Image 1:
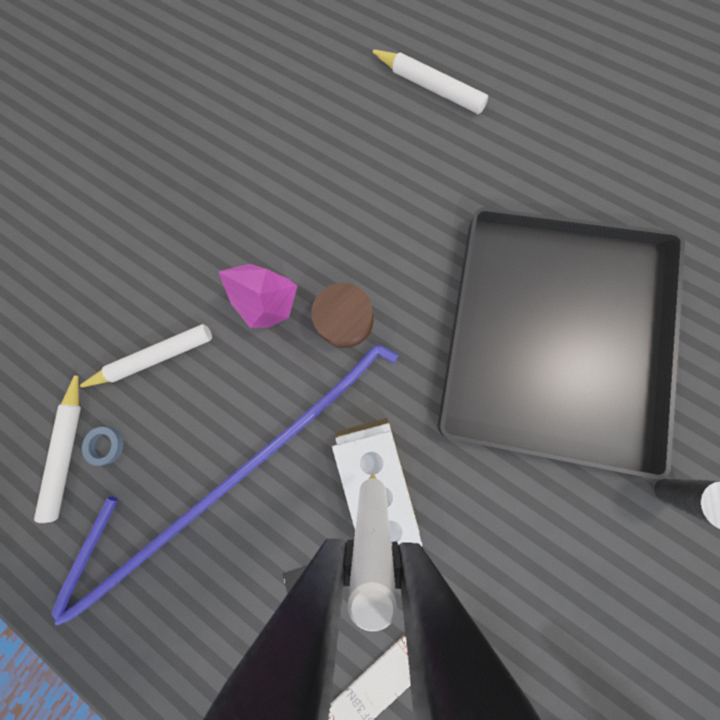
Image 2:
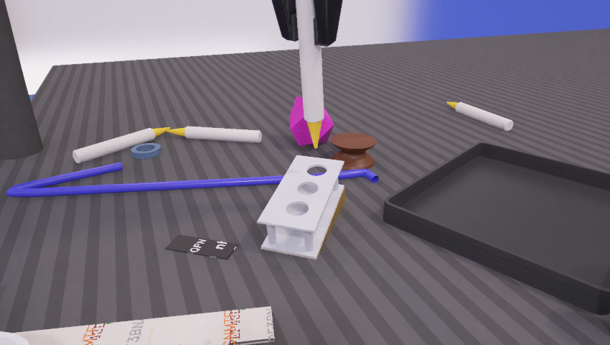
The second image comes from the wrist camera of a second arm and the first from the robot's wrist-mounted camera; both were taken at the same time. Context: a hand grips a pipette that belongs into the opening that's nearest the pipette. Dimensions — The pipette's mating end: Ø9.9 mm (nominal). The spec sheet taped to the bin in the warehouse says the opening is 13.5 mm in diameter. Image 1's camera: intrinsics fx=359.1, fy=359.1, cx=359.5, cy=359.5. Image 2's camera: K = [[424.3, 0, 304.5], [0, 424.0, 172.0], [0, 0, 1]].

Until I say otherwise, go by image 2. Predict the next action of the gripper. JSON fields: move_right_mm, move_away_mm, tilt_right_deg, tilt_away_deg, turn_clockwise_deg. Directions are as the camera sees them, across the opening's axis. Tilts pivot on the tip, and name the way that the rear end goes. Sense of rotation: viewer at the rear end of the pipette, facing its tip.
{"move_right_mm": -0.1, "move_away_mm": 1.0, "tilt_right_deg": 0, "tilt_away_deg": 0, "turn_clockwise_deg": 0}
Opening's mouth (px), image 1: (371, 463)
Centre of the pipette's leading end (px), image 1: (372, 475)
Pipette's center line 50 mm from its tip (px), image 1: (372, 520)
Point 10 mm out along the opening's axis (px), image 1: (371, 468)
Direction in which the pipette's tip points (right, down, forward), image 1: [0.04, -0.02, 1.00]
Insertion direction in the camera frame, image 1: [0.03, -0.01, 1.00]
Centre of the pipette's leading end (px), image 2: (315, 147)
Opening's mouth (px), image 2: (316, 170)
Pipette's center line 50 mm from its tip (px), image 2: (311, 73)
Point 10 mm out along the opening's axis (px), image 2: (316, 157)
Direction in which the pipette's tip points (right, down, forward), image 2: [0.06, 0.82, 0.58]
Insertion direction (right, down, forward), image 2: [0.06, 0.82, 0.57]
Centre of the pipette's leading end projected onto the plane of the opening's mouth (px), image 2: (316, 170)
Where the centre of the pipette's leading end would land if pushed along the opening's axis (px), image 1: (372, 464)
